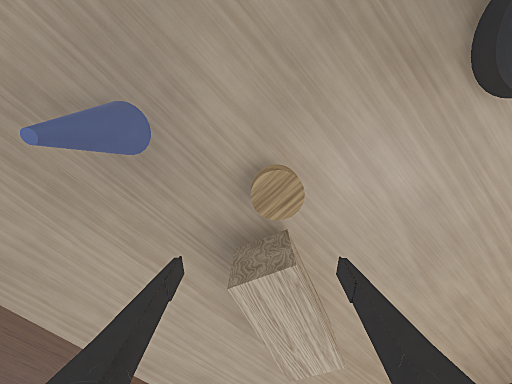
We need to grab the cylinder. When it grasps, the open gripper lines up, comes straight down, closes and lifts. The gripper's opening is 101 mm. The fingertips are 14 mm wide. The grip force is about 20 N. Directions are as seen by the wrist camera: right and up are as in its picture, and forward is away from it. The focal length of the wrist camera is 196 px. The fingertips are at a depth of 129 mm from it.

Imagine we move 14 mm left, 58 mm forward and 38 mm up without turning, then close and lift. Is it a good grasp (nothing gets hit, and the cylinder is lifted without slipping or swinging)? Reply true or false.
false

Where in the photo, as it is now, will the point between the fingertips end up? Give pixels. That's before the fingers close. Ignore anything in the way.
(243, 202)

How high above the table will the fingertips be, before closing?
9 mm

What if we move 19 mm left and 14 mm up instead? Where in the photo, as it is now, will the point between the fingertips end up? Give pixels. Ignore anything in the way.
(230, 243)

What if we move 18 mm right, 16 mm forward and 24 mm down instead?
(283, 290)

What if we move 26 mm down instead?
(259, 305)

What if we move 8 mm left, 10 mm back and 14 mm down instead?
(246, 294)
